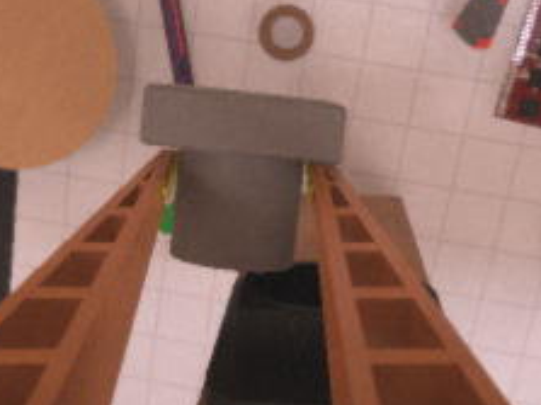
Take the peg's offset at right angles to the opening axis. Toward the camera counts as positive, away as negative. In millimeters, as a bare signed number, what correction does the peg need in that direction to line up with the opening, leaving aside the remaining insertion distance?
8
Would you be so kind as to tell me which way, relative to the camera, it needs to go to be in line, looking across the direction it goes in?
Toward the camera
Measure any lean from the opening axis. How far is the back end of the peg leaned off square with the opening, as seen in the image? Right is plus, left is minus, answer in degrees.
6°
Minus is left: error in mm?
-23 mm
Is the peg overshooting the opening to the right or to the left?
left
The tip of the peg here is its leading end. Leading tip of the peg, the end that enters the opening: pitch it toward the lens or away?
Away
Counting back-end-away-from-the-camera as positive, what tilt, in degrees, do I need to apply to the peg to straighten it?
-8 degrees
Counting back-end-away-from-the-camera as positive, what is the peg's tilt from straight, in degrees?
8 degrees
